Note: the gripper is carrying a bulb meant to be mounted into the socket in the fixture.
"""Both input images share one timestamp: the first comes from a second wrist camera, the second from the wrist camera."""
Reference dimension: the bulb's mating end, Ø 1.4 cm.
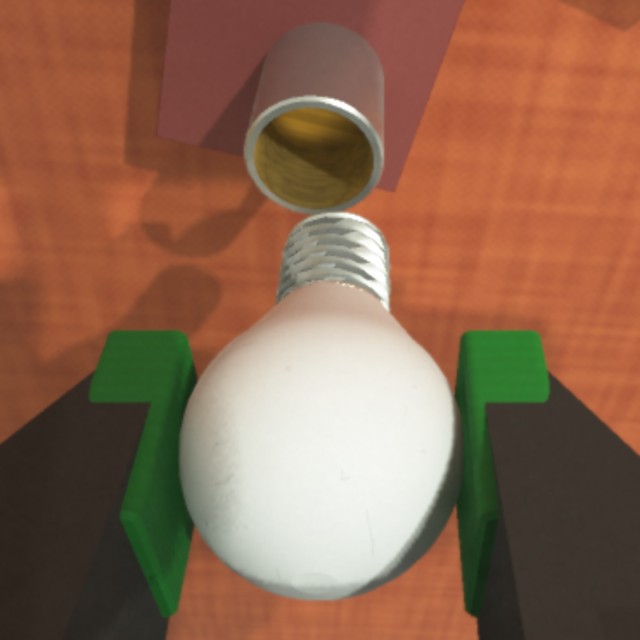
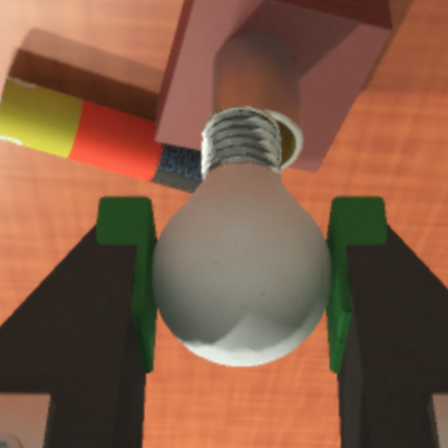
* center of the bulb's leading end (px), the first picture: (336, 250)
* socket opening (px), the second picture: (256, 145)
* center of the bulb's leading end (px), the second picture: (241, 131)
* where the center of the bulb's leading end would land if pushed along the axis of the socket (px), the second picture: (241, 107)
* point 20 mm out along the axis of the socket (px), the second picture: (257, 227)
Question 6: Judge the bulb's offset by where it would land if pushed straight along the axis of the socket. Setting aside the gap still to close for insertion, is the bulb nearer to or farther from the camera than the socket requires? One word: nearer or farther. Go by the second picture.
nearer
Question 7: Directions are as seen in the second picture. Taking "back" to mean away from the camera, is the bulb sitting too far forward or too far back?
too far forward
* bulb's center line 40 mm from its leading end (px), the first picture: (318, 529)
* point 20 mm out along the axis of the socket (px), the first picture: (302, 263)
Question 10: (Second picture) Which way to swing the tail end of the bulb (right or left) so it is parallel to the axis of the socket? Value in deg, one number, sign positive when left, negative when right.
0
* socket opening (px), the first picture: (314, 161)
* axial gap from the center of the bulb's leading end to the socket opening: 6 mm
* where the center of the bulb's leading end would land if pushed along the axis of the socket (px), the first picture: (338, 221)
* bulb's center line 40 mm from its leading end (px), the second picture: (241, 324)
